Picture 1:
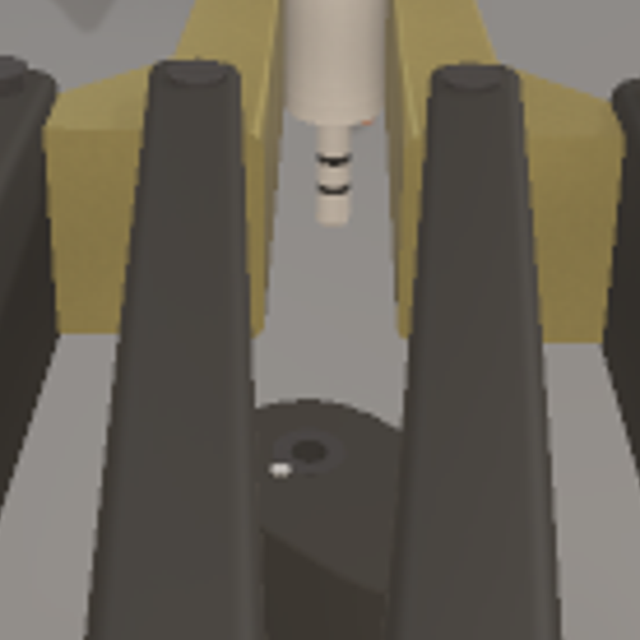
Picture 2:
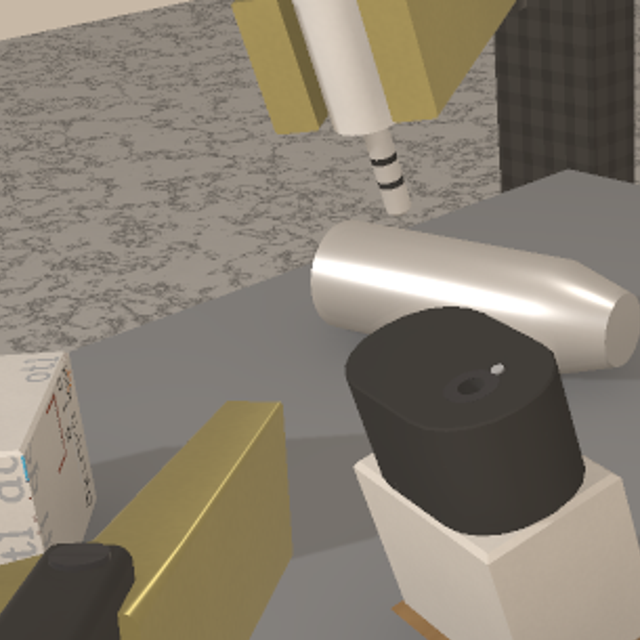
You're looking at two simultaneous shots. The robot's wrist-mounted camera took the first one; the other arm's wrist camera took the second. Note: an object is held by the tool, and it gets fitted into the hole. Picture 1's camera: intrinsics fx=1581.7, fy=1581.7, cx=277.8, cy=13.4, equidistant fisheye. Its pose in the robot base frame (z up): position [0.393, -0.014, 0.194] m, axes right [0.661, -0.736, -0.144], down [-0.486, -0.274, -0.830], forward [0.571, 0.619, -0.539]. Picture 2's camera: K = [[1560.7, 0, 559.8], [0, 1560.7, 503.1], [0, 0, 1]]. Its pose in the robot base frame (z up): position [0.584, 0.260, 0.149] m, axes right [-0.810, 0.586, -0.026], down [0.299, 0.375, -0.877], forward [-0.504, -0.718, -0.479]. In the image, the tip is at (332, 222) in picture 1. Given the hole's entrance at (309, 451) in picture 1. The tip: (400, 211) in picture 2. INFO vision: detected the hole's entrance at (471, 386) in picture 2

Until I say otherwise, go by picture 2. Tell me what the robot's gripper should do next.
Shift the object 2.1 mm to the right and 0.9 mm further from the camera. Then push it straight in.
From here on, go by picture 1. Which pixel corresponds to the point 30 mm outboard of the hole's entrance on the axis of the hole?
(318, 232)
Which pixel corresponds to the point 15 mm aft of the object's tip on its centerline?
(334, 95)
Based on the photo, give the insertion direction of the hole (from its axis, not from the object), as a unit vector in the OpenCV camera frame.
[-0.02, 0.92, 0.38]
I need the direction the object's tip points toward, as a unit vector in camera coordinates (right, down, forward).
[0.00, 0.93, 0.36]
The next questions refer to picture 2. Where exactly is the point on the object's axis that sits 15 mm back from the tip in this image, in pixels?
(369, 109)
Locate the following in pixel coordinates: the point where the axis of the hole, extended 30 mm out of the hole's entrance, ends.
(414, 205)
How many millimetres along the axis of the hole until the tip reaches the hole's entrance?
30.3 mm
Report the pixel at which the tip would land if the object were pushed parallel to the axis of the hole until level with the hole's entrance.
(458, 393)
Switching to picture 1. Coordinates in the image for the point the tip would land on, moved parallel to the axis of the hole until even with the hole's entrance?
(322, 443)
